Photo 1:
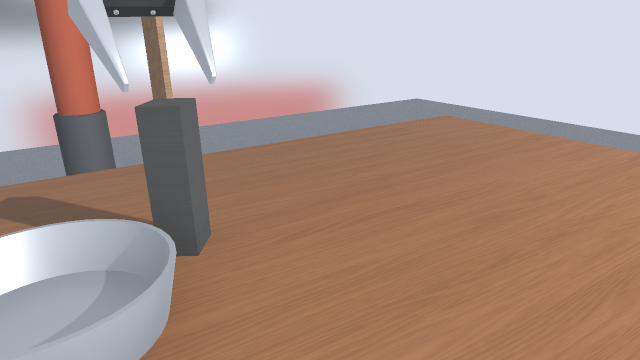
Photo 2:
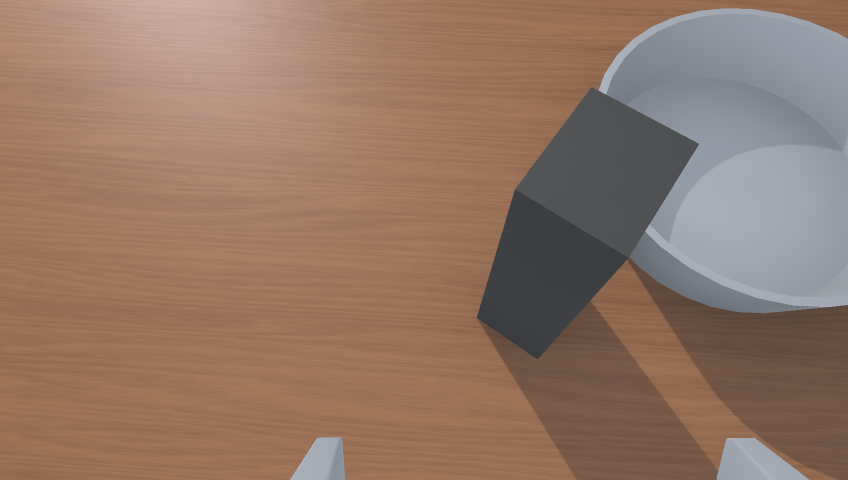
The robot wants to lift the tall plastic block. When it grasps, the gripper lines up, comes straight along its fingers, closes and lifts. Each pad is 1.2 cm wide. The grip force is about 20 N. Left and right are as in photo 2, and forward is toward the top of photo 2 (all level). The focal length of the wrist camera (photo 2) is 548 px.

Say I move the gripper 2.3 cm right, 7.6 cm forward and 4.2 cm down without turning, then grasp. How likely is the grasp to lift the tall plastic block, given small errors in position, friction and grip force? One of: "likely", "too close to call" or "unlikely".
likely
